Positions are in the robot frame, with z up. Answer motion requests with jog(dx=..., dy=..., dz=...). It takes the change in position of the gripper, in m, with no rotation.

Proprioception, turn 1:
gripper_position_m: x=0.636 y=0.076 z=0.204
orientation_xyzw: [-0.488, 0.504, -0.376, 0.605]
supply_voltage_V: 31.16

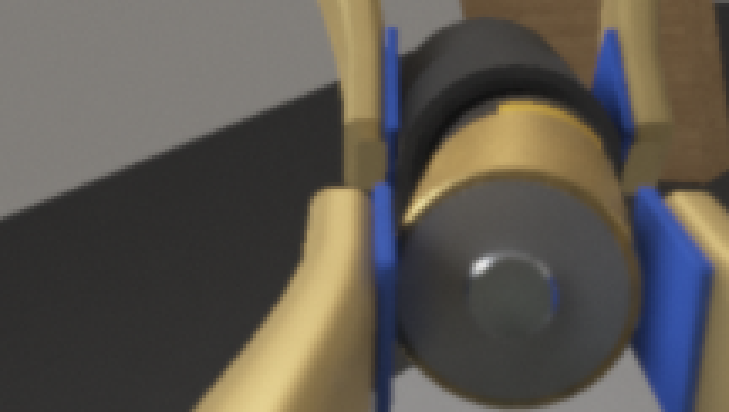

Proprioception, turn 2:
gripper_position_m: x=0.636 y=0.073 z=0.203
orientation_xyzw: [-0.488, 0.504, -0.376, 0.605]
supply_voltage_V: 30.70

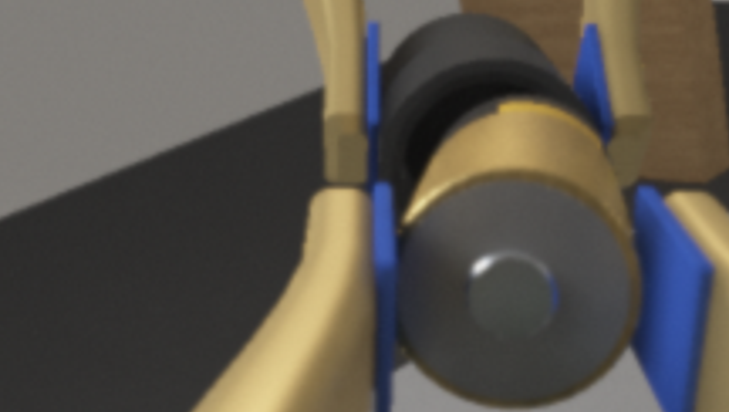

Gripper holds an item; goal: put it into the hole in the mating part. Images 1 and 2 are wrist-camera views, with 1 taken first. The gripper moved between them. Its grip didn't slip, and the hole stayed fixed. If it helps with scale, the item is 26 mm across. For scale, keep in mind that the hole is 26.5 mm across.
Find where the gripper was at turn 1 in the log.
x=0.636 y=0.076 z=0.204
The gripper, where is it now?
x=0.636 y=0.073 z=0.203
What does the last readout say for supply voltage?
30.70 V
